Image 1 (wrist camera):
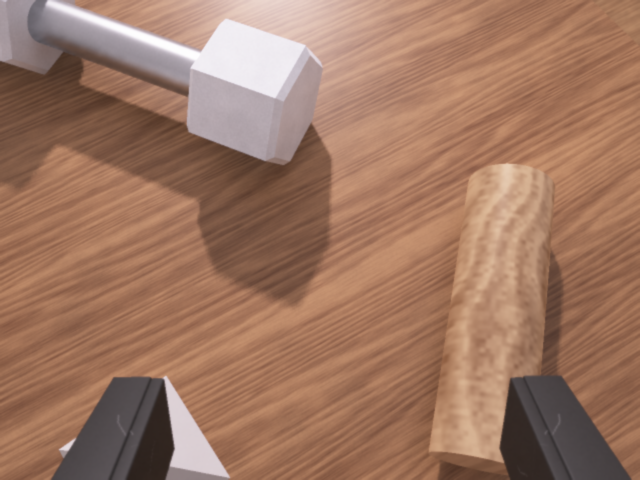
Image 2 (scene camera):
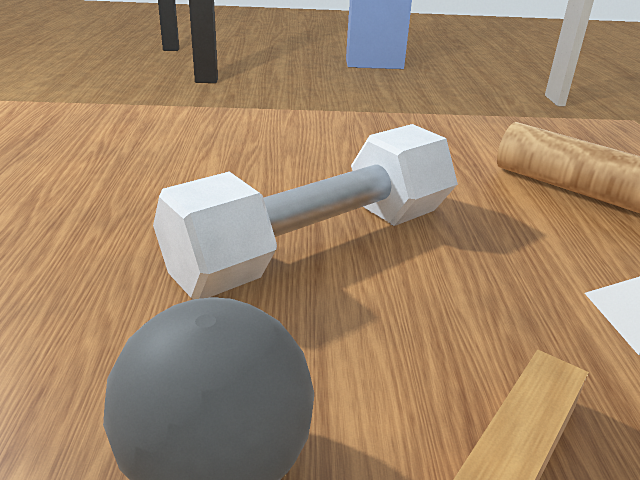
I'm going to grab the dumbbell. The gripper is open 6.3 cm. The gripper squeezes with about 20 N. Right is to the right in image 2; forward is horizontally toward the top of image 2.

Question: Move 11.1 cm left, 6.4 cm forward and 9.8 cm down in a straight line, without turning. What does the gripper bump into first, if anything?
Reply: Nothing
